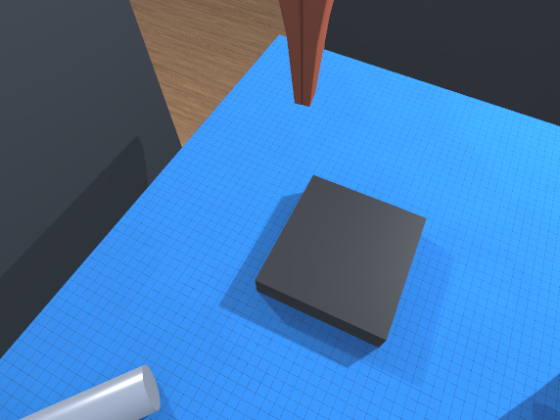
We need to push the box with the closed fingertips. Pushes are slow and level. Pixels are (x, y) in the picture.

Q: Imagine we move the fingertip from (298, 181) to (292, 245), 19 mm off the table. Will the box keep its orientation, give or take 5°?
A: No.
